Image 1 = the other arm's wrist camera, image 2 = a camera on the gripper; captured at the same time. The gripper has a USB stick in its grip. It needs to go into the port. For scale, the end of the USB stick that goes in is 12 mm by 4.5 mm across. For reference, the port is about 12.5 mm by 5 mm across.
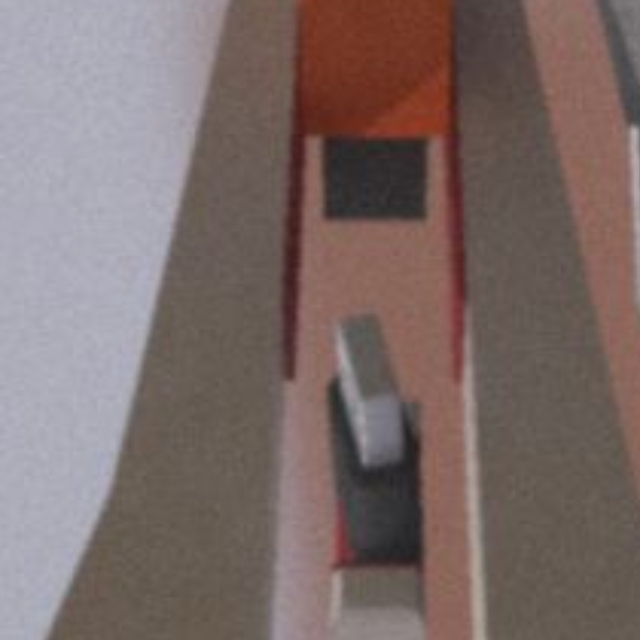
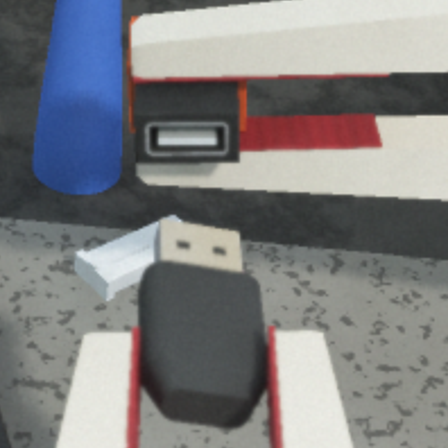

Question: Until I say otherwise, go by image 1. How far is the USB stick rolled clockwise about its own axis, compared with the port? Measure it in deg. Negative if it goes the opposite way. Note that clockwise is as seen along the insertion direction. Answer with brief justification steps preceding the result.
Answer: Across its tip, its midline runs from (347, 359) to (387, 350)
Matched to the port, that would run from (346, 355) to (388, 354)
So it's rolled about 14° clockwise
Final answer: 14
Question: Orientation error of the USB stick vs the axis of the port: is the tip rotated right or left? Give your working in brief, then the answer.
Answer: Tip at (367, 354)
30 mm back along its center line: (378, 516)
If it were straight, that would be at (367, 509)
The difference has a component of 11.0 px right
At about 8.31 px/mm, that's 11.0 / 8.31 = 1.3 mm
Its tail end leans asin(1.3 / 30) = 2° that way, so its tip points left
Final answer: Left
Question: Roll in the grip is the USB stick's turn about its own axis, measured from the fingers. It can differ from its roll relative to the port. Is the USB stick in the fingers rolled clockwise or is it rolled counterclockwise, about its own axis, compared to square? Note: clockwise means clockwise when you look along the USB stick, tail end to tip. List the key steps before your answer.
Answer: Across its tip, its midline runs from (347, 359) to (387, 350)
Square in the fingers, that would run from (346, 355) to (388, 354)
So it's rolled about 14° clockwise
Final answer: Clockwise
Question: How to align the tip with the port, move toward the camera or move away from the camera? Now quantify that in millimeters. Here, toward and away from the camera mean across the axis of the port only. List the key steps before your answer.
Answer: Image 1: tip at (367, 354), port at (375, 158)
Image 2: tip at (196, 236), port at (187, 139)
Let g be the gap along the axis, d the offset away from image 1's camera, and s the offset to the right in image 1
s ≈ -0.8 mm
In image 1 it looks 21.5 mm out along the axis: 0.69 g - 0.72 d = 21.5
In image 2 it looks 1.5 mm across the axis (right is positive): -1.0 d + 0.02 s = 1.5
Solving: g = 29.6 mm, d = -1.5 mm
Final answer: Away, 1.5 mm
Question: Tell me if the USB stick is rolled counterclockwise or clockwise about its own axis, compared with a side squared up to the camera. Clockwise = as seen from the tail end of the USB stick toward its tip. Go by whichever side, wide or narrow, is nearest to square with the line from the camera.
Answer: Clockwise
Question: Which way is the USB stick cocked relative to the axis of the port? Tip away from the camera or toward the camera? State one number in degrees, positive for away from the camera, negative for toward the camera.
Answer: 2
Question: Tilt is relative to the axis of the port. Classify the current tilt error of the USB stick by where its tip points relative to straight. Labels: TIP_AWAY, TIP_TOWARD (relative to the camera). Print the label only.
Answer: TIP_AWAY
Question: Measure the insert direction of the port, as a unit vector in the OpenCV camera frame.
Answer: [0.00, -0.75, -0.66]
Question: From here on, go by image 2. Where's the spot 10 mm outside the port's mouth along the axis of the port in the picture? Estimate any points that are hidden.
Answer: (186, 171)
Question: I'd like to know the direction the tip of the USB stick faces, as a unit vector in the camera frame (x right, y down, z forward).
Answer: [-0.04, -0.67, 0.74]
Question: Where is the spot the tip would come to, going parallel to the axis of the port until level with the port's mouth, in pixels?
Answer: (196, 134)
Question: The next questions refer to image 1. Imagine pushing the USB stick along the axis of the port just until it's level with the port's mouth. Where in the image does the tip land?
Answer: (367, 169)
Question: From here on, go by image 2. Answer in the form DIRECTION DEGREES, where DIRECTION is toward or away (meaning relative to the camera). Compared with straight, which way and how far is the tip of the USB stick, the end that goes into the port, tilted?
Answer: toward 2
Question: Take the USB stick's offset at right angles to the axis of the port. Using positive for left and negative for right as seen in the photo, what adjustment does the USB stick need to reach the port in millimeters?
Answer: +1.5 mm
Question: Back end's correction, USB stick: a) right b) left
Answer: b
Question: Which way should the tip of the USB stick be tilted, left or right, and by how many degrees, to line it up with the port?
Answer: Right, 2 degrees
